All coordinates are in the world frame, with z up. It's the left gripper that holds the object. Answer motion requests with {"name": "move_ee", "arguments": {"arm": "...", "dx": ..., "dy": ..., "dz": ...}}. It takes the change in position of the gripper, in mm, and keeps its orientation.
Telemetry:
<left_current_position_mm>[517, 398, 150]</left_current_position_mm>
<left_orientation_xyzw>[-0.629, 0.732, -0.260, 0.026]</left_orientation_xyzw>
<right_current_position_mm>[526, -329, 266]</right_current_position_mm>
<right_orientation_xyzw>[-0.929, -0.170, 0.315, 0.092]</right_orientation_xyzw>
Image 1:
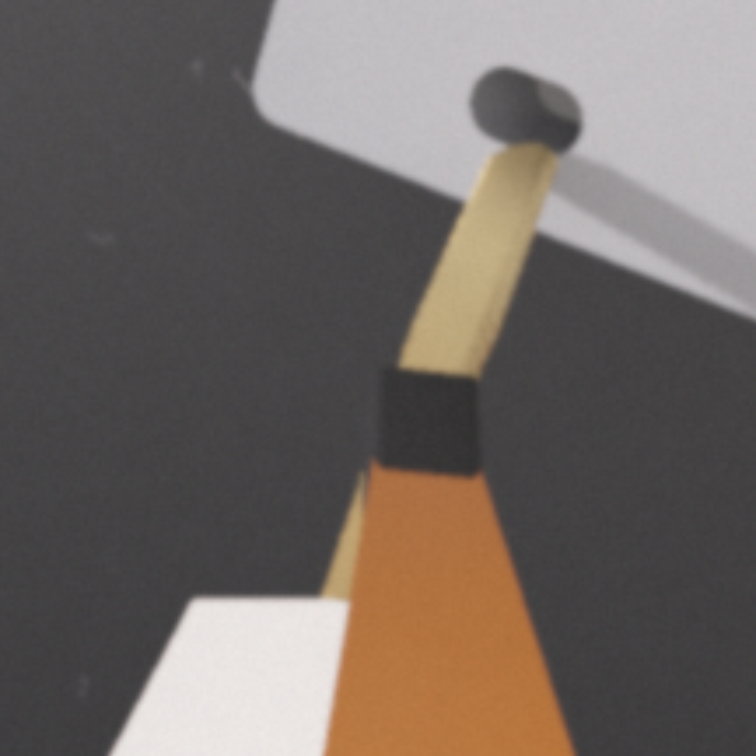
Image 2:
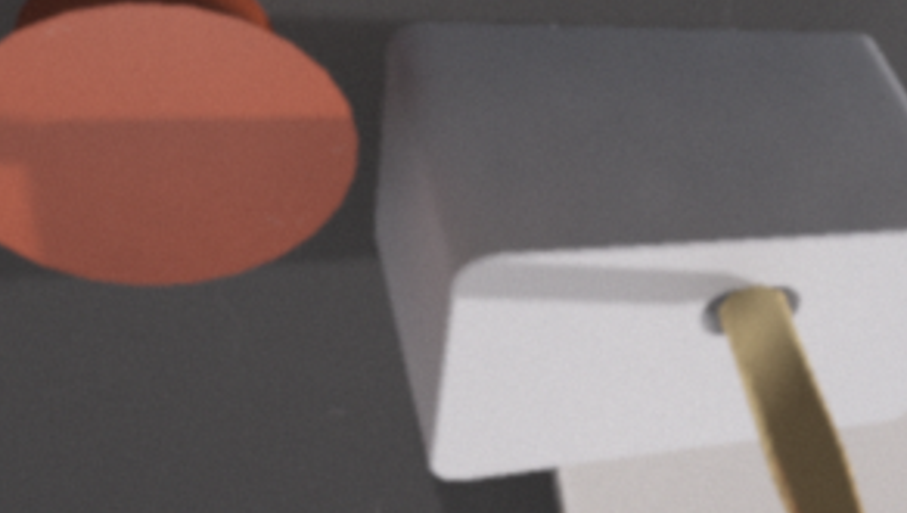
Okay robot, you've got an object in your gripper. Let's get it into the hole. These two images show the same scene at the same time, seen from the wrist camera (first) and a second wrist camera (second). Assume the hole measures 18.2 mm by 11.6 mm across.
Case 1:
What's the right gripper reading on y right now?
-329
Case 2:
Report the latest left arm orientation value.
[-0.629, 0.732, -0.260, 0.026]
